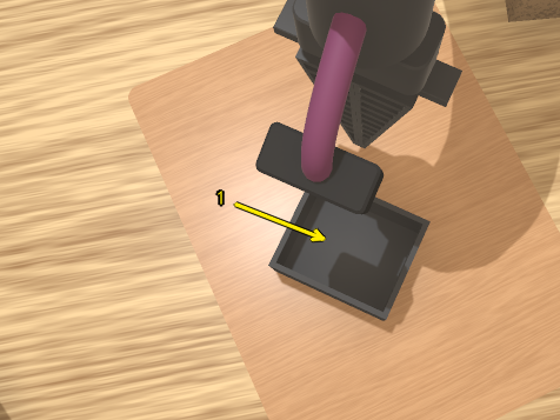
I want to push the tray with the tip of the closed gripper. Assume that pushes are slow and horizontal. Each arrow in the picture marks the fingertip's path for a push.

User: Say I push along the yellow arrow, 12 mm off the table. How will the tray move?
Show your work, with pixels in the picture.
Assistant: The push goes from (236, 204) to (322, 238).
In the picture, it goes mostly right.
The center of mass is at (350, 248).
The push's line passes through the center of mass.
Pushing right, through the center of mass, slides it with almost no turn.
Answer: It slides along with almost no turn.
